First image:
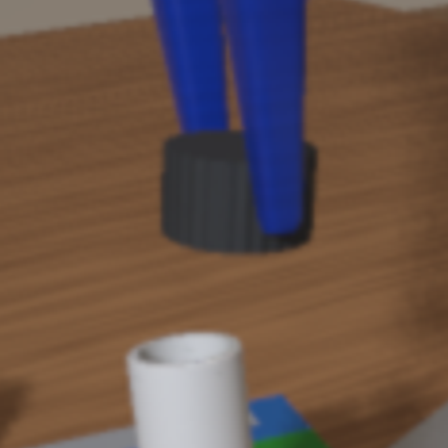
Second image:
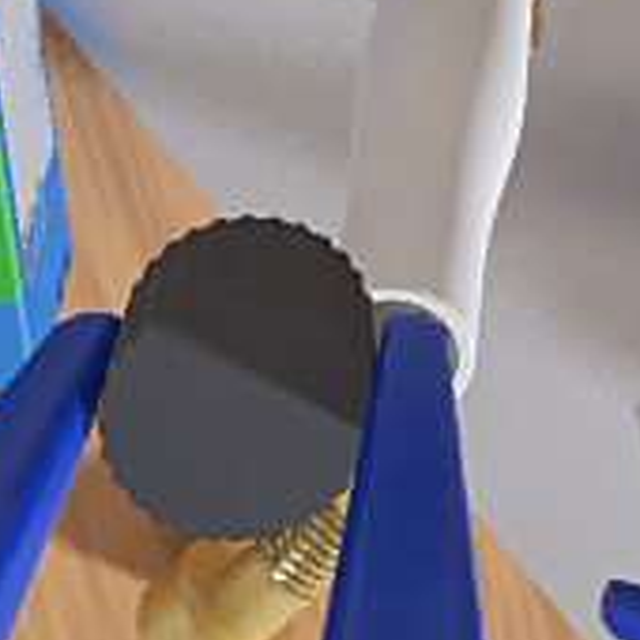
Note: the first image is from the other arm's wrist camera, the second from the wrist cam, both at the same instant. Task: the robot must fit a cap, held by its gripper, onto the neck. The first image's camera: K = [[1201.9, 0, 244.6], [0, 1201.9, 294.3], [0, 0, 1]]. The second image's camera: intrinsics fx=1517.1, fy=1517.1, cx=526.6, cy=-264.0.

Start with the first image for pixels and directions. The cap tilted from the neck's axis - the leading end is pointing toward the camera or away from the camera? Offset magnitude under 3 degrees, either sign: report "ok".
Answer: away
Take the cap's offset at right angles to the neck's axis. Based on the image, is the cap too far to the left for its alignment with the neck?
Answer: No
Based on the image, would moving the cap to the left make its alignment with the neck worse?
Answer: No
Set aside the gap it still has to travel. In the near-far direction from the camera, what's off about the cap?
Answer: It's too far from the camera.
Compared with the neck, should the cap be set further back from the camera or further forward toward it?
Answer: Further forward
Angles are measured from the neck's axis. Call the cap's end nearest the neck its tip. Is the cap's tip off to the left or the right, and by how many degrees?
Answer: The left, 8°
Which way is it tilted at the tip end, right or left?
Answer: left
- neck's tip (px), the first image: (184, 348)
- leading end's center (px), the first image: (236, 232)
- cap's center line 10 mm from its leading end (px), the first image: (239, 157)
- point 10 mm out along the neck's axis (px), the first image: (175, 269)
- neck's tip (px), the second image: (394, 355)
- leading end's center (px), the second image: (250, 330)
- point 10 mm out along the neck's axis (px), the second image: (379, 437)
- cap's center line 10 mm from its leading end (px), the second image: (239, 406)
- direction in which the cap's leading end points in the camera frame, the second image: [-0.10, -0.18, 0.98]
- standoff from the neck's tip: 11 mm
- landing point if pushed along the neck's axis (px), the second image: (277, 243)
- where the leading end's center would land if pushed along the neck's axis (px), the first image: (245, 315)
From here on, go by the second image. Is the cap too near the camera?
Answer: Yes
